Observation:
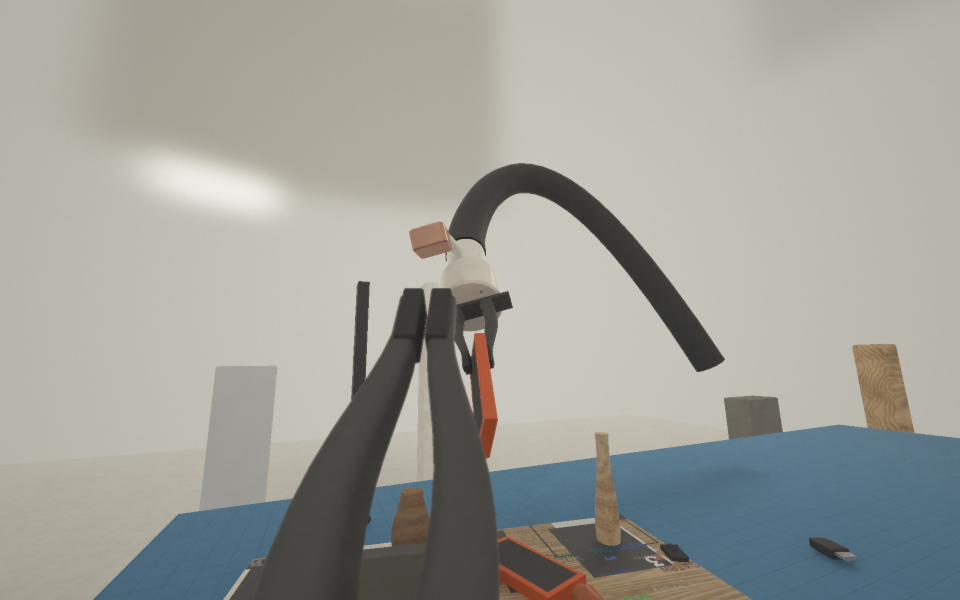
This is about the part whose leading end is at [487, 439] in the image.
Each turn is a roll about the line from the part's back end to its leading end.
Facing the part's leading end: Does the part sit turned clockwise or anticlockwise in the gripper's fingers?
Clockwise
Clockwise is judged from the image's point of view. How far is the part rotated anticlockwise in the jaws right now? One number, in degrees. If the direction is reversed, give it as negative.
-21
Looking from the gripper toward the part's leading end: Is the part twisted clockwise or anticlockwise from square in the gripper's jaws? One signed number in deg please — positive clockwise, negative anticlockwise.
-21
